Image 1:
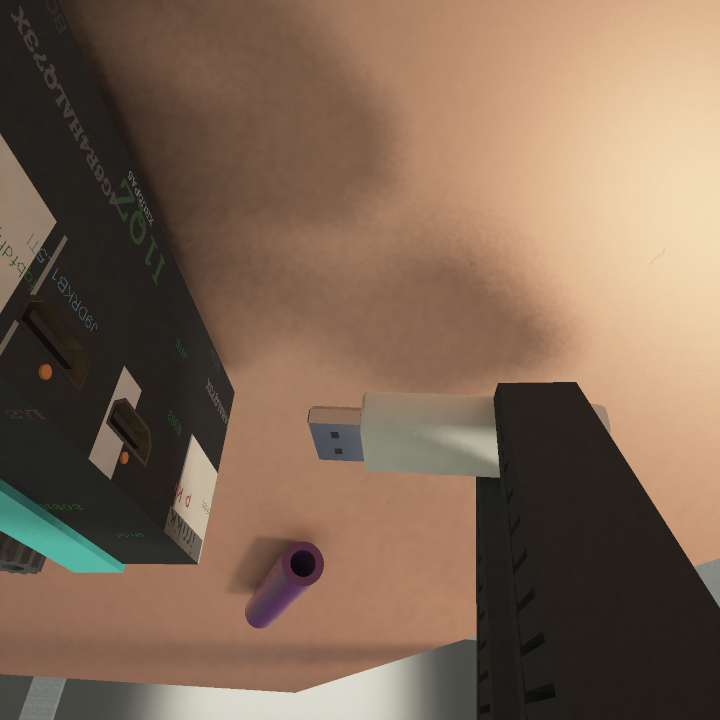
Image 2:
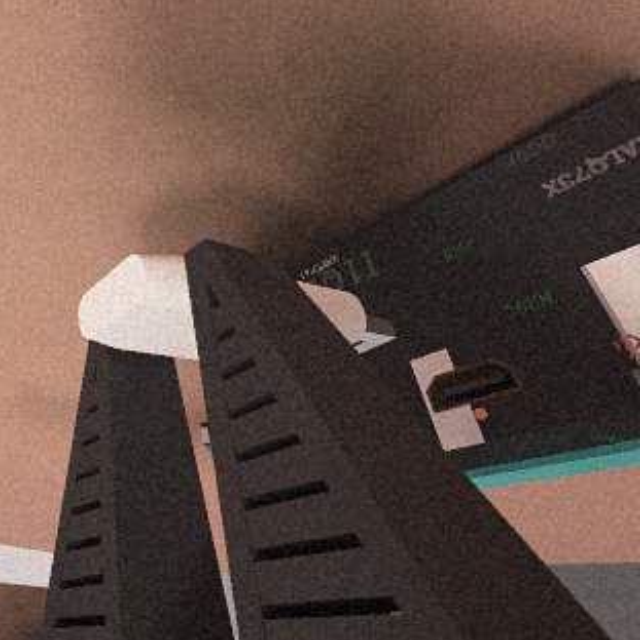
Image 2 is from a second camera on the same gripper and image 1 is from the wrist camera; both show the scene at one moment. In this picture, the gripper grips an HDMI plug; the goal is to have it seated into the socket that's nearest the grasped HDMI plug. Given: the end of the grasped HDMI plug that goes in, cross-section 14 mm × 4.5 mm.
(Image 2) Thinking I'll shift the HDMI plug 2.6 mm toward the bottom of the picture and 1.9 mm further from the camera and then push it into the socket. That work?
Not yet. Swing the HDMI plug's tail end 3° toward the top of the picture, pivoting on its tip. Then make that move, and guide it straight in.
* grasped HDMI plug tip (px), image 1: x=314, y=430
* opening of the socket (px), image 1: x=132, y=430
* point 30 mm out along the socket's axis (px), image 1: x=301, y=428
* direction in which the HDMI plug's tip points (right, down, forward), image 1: [-0.99, -0.03, 0.10]
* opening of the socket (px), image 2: x=469, y=384
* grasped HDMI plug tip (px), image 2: x=354, y=341
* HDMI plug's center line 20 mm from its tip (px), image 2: x=261, y=324
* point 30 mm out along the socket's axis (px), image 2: x=348, y=356
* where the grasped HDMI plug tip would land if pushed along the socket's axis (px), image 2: x=482, y=373
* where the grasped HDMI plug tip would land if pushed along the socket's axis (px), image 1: x=141, y=432
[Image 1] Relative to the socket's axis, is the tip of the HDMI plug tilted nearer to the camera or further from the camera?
further
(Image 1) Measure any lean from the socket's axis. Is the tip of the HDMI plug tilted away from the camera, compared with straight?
Yes
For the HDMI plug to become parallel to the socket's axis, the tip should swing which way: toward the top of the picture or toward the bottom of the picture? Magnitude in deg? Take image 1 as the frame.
3° down
